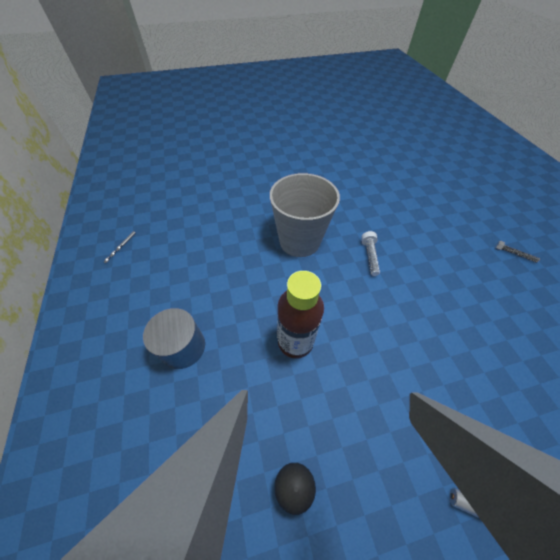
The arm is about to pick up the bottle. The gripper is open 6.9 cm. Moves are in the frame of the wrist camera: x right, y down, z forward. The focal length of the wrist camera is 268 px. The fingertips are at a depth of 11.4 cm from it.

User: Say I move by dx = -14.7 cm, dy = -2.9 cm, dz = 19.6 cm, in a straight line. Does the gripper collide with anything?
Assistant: No

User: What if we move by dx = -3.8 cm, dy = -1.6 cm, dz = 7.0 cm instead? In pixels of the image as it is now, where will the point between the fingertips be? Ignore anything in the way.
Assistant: (254, 334)

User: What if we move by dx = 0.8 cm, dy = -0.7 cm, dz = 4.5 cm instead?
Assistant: (328, 357)
